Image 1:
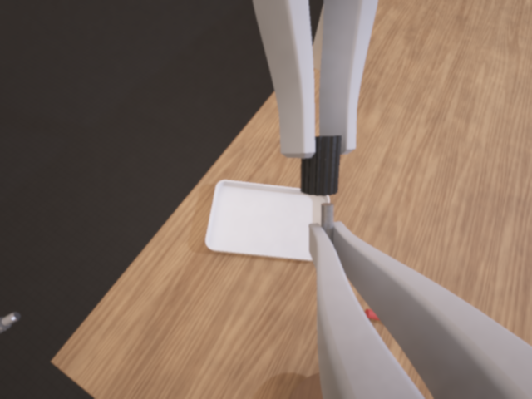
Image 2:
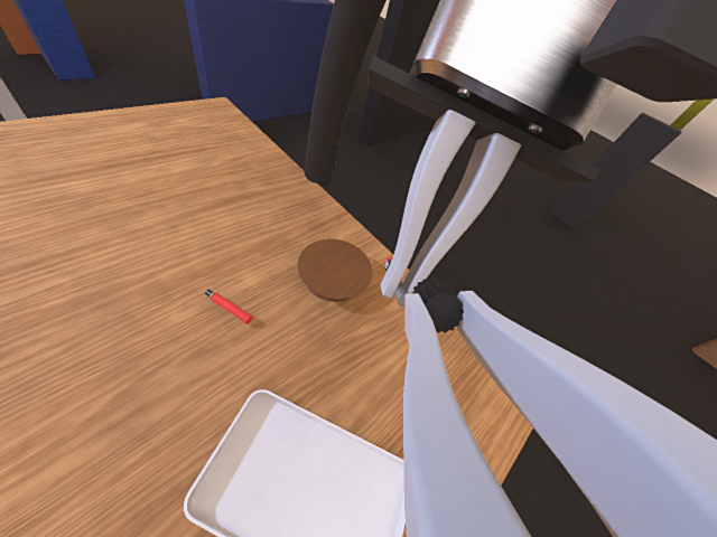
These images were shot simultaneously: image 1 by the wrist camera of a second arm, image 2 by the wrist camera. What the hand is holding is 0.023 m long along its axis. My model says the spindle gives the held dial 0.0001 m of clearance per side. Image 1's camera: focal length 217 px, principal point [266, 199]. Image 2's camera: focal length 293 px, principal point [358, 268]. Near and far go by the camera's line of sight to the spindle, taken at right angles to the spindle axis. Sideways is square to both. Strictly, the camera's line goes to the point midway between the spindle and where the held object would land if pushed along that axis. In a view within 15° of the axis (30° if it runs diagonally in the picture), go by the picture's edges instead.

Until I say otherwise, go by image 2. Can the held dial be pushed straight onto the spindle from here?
Not yet. Tilt the held dial's back end 3 degrees away from the viewer, pivoting on its leading end. Move the held dial 12.0 mm to the left and 1.6 mm away from the viewer. Then guide it straight on.
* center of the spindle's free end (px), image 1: [327, 204]
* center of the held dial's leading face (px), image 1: [318, 191]
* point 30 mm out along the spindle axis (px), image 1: [327, 140]
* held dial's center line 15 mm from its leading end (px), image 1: [320, 156]
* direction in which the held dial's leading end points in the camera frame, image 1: [0.03, 0.96, 0.28]
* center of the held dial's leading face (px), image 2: [429, 294]
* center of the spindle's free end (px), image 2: [403, 301]
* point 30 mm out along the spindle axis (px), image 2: [414, 330]
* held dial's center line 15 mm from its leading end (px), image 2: [437, 306]
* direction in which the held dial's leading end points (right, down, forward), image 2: [0.02, -0.21, 0.98]
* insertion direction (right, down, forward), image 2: [0.01, -0.27, 0.96]
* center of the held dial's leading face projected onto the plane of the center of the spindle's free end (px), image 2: [425, 288]
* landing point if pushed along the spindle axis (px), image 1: [318, 211]
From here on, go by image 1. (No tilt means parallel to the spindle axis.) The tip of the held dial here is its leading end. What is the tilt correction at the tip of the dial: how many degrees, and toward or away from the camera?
2° toward the camera
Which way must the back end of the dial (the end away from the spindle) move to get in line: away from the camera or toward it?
Away from the camera
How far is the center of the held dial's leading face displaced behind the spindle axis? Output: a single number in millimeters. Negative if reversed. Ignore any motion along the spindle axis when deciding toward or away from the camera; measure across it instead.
-11.5
